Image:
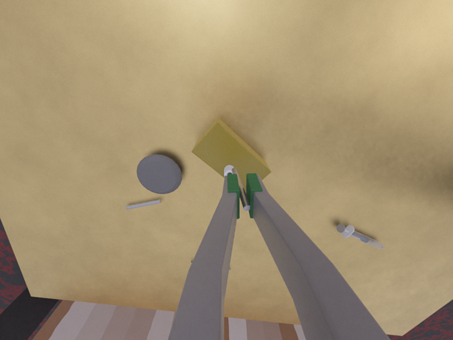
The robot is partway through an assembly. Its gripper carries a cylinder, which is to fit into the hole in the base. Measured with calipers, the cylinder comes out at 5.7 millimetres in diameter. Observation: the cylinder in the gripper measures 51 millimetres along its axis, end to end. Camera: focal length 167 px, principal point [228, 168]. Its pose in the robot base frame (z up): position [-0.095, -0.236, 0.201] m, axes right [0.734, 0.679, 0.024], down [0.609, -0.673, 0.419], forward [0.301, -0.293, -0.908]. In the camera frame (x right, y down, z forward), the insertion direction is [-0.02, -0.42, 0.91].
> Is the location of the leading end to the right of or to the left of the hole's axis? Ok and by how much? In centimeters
0.5 cm right
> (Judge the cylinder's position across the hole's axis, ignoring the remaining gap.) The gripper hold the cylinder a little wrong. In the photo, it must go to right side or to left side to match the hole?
Left side
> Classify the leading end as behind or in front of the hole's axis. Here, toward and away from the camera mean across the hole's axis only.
in front
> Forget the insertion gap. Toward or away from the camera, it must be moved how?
Away from the camera
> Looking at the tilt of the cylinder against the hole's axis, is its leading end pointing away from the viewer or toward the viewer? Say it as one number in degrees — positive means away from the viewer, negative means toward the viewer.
-10
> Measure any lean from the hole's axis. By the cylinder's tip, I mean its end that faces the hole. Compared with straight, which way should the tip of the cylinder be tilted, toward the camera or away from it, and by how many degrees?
Away from the camera, 10°
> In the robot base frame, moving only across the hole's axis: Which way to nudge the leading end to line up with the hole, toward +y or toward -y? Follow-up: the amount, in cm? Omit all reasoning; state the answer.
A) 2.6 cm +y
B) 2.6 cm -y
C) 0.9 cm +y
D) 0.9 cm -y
D
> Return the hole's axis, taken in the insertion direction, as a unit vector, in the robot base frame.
[0.00, 0.00, -1.00]
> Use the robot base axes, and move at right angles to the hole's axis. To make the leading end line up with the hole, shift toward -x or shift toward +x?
+x
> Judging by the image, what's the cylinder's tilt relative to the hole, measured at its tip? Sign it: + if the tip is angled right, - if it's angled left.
-7°
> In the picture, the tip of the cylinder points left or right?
left
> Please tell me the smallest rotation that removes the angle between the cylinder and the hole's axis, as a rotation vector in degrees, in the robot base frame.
[-1, -12, 0]
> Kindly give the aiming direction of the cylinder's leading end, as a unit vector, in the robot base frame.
[-0.21, 0.02, -0.98]
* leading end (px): [234, 169]
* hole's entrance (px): [229, 175]
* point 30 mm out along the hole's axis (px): [230, 190]
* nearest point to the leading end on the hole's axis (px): [230, 178]
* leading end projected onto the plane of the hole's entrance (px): [233, 167]
